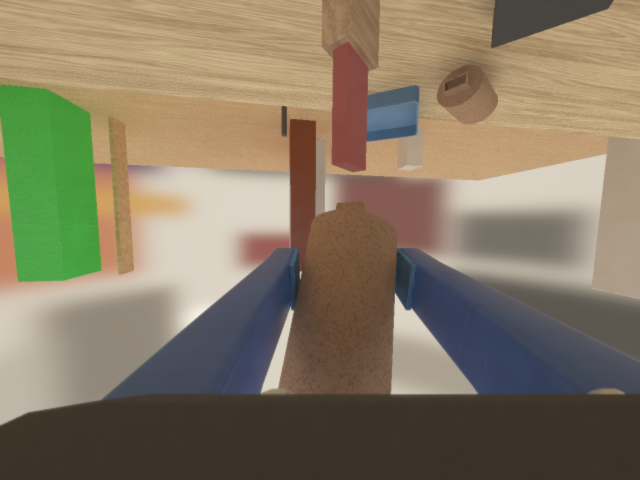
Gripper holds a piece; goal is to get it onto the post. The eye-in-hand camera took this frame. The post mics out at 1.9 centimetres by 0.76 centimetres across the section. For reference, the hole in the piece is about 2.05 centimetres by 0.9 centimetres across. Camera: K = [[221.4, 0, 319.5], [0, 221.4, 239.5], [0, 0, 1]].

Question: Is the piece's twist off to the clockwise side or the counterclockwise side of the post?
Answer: clockwise

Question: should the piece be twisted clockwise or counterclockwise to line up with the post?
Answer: counterclockwise

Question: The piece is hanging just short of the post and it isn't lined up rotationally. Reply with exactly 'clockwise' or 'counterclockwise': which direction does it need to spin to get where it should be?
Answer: counterclockwise

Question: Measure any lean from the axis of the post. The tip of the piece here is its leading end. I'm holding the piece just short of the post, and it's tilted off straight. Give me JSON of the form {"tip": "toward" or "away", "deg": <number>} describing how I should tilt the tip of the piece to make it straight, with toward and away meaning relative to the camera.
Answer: {"tip": "toward", "deg": 28}

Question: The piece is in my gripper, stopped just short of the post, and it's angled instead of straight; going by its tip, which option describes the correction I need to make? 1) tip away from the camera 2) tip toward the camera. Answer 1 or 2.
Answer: 2

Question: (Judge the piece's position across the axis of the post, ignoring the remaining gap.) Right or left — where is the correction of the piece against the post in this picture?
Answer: Left

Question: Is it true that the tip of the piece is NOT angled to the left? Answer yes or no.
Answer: yes

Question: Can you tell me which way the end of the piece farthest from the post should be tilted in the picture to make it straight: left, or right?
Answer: Right

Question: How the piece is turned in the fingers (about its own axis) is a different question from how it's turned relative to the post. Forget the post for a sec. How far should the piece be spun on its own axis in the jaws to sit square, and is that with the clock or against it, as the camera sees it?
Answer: 22 degrees with the clock

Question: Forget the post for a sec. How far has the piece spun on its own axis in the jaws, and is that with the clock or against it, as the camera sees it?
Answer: 22 degrees against the clock

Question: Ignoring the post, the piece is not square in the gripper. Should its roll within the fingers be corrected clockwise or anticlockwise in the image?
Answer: Clockwise

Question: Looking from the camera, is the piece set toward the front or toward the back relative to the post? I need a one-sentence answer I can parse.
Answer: It is set toward the back.
